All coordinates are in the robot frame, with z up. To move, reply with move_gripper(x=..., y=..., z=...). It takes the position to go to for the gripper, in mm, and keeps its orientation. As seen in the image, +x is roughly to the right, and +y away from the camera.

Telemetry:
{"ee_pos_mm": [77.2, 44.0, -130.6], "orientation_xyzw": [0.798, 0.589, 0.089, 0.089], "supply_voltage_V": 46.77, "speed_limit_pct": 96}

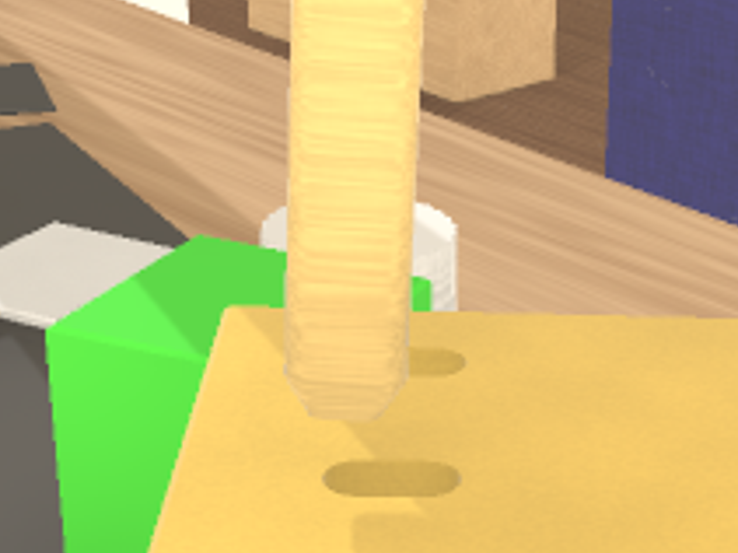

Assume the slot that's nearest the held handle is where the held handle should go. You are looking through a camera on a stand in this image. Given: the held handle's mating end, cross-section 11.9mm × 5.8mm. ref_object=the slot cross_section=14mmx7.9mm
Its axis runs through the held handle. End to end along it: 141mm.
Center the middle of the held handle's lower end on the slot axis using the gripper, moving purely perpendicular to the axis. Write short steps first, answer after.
Now at [77.2, 44.0, -130.6]
Move by [4.5, 1.1, 0.0]
x: 77.2 + 4.5 = 81.7
y: 44.0 + 1.1 = 45.1
z: -130.6 + 0.0 = -130.6
Final answer: move_gripper(x=81.7, y=45.1, z=-130.6)
